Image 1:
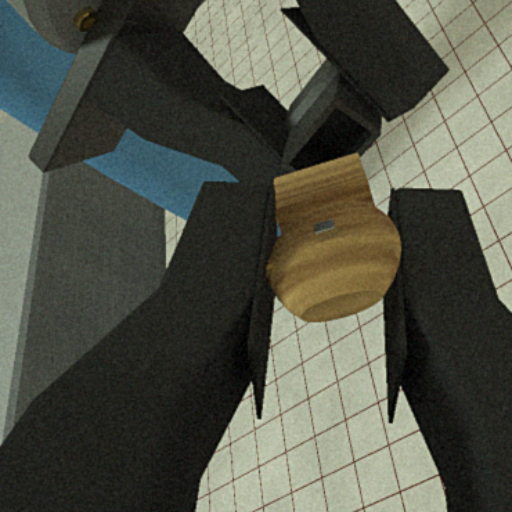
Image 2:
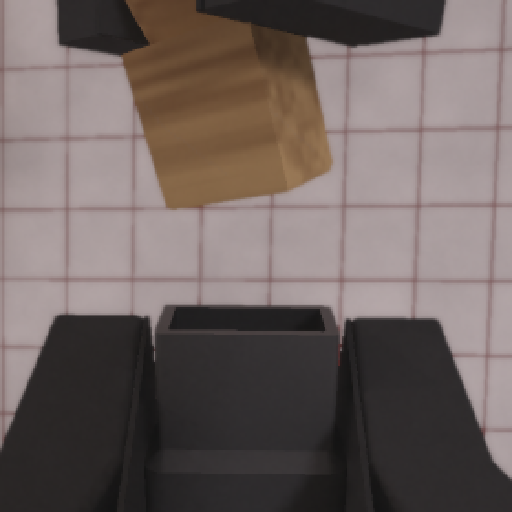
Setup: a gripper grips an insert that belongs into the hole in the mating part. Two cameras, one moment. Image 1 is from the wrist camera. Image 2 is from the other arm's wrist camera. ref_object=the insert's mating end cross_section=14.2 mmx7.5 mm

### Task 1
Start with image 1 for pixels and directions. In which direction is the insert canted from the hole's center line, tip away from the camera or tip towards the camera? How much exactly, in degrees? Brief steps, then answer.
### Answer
Tip at (322, 185)
30 mm back along its center line: (336, 272)
If it were straight, that would be at (299, 314)
The difference has a component of 41.8 px towards the camera
At about 5.88 px/mm, that's 41.8 / 5.88 = 7.1 mm
Its rear end leans asin(7.1 / 30) = 14° that way, so its tip points away from the camera
Final answer: Away, 14 degrees
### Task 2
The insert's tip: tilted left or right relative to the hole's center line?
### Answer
Left
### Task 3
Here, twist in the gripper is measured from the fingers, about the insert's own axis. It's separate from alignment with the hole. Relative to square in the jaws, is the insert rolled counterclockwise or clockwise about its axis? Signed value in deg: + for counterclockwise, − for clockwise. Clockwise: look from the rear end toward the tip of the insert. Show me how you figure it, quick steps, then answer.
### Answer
Across its tip, its midline runs from (283, 197) to (361, 173)
Square in the fingers, that would run from (281, 185) to (362, 185)
So it's rolled about 18° counterclockwise
Final answer: 18
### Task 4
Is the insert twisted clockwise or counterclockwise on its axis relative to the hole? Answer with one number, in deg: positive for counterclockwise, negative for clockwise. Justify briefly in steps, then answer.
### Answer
Across its tip, its midline runs from (283, 197) to (361, 173)
Matched to the hole, that would run from (298, 216) to (347, 153)
So it's rolled about 36° clockwise
Final answer: -36
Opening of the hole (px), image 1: (329, 149)
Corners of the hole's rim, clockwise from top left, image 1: (336, 106), (373, 133), (323, 188), (288, 164)
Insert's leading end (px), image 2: (248, 191)
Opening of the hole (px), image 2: (247, 318)
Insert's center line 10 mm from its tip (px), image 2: (219, 75)
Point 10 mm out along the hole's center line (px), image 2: (248, 213)
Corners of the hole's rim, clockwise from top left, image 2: (175, 307), (319, 308), (326, 331), (168, 329)
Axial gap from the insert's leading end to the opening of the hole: 12.0 mm
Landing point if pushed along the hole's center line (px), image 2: (247, 319)
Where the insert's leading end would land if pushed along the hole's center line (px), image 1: (328, 148)
